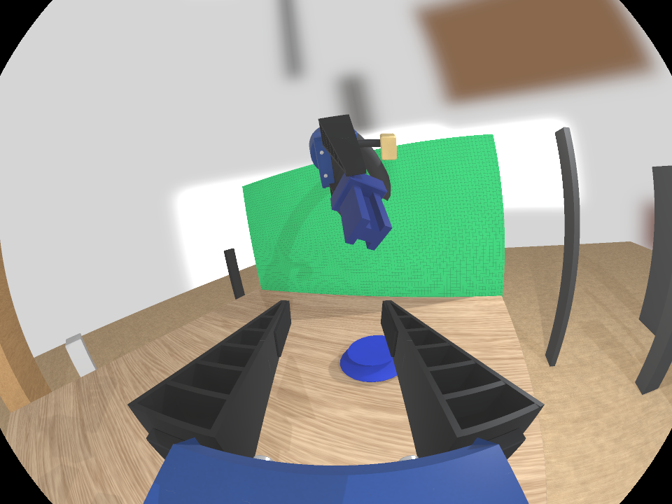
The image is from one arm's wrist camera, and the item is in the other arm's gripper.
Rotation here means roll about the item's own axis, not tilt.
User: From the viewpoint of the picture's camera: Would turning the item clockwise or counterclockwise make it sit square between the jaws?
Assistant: Counterclockwise
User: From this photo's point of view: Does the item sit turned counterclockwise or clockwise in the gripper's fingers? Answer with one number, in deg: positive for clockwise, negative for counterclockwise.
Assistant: 32
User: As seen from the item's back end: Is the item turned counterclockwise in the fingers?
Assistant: Yes
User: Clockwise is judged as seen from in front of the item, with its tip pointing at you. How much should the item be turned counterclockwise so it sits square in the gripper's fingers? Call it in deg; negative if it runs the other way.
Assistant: 32
